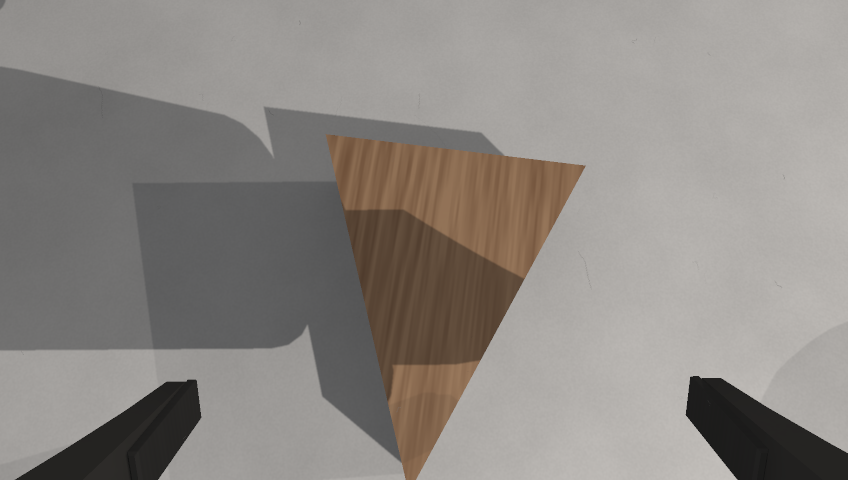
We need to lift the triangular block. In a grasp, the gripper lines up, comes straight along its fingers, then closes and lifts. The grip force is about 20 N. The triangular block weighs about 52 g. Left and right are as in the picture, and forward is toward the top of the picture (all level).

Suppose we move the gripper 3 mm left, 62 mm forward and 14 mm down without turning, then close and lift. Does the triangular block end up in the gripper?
No

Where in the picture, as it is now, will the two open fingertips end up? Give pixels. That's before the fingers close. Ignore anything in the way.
[238, 128] and [615, 124]

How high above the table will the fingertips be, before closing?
41 mm

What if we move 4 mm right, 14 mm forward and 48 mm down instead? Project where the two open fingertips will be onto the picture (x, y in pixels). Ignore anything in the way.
[288, 344] and [617, 342]

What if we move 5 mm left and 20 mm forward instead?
[185, 291] and [647, 287]
